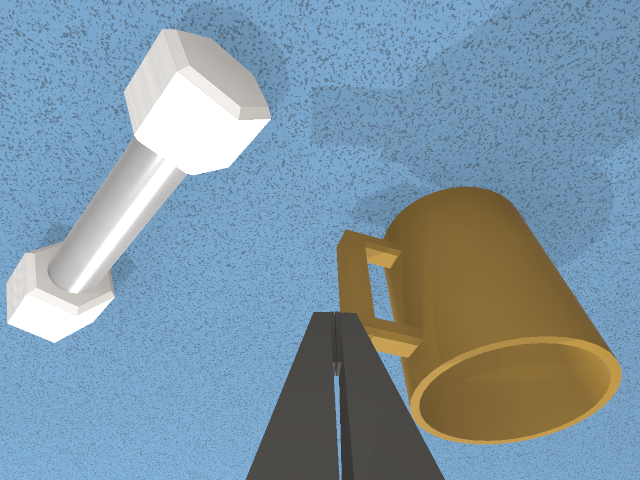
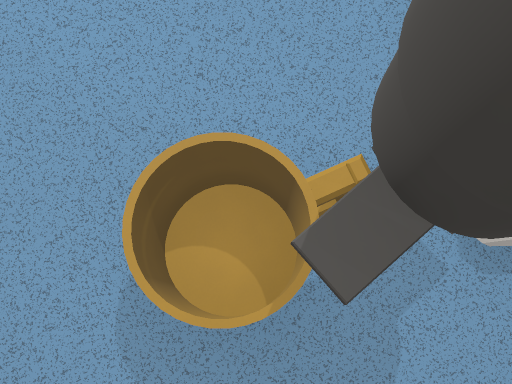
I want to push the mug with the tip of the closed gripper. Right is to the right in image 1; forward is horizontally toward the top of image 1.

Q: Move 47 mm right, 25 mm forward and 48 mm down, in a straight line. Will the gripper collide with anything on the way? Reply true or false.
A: false
